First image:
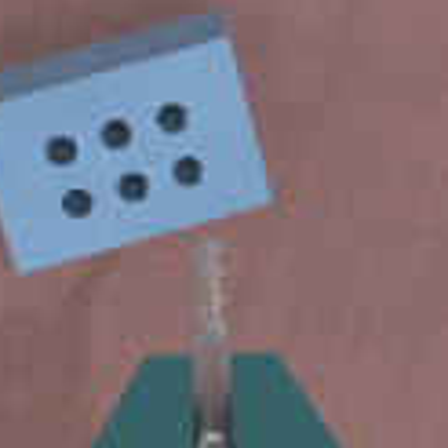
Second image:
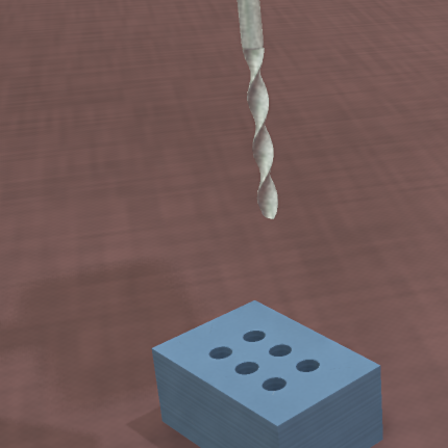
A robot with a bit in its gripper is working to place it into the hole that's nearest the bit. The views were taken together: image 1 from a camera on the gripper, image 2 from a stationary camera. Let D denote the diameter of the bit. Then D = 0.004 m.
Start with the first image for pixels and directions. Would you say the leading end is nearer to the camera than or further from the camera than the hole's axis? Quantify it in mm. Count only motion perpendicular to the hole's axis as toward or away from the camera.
2.1 mm nearer

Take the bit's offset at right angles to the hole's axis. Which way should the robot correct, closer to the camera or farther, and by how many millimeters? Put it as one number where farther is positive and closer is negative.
+2.1 mm

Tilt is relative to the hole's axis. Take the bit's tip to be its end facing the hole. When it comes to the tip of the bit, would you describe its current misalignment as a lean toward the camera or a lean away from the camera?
Away

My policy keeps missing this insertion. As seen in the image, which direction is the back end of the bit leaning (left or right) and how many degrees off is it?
Left, 4 degrees

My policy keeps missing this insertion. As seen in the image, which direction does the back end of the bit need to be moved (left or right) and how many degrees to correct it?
Right, 4 degrees

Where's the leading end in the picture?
(207, 246)

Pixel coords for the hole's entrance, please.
(187, 172)

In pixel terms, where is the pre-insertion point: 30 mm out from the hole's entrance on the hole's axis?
(204, 237)

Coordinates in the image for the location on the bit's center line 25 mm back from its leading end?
(209, 315)

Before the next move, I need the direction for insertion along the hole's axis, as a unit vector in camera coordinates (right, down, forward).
[-0.10, -0.39, 0.92]

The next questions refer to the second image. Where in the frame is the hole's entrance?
(274, 383)

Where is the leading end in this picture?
(269, 215)

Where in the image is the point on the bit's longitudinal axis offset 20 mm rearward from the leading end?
(259, 118)

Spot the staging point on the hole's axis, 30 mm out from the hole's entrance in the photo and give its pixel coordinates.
(263, 258)

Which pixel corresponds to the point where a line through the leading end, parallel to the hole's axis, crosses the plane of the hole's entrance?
(282, 379)

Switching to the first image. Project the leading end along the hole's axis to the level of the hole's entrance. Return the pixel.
(185, 159)
